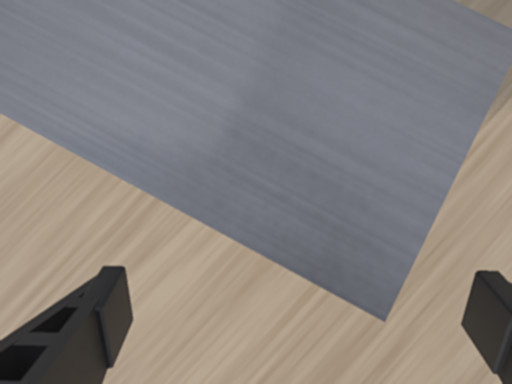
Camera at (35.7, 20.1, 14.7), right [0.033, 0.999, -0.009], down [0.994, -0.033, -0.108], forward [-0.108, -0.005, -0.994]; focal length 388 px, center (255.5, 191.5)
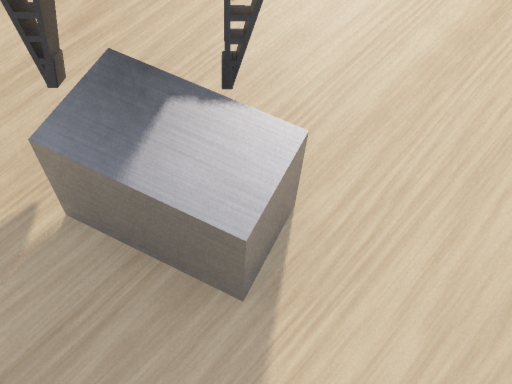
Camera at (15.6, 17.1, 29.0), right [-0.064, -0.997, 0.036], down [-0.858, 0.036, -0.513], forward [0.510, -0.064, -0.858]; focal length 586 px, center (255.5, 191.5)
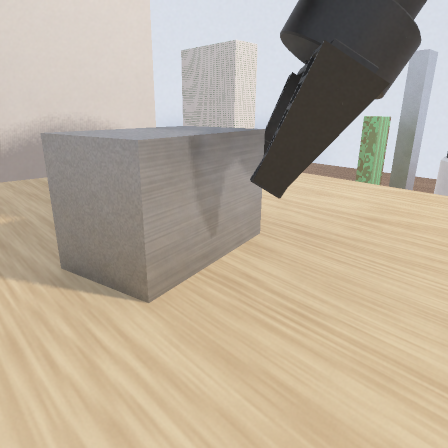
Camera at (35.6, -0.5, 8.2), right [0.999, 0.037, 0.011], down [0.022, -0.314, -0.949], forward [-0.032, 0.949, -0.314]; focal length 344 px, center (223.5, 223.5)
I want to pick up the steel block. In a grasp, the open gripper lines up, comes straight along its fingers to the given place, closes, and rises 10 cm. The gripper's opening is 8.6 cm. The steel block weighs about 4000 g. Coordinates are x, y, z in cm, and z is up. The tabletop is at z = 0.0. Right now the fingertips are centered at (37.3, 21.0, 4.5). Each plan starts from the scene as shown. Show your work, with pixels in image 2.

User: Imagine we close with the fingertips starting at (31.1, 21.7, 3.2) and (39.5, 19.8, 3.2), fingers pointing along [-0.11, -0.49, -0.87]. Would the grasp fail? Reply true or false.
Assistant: Open fingertips: (128, 193) and (168, 68)
Their height above the table: 3.2 cm
Way in: a finger hits the steel block at (43, 147).
Answer: true

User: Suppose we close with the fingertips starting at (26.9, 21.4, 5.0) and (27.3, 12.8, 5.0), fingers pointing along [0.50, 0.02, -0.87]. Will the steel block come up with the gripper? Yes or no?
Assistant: Open fingertips: (125, 254) and (315, 239)
Their height above the table: 5.0 cm
Way in: clear.
The fingers overlap it by 2.3 cm from their tips.
They meet a corner or a slope.
That's too steep for friction to hold.
Answer: No
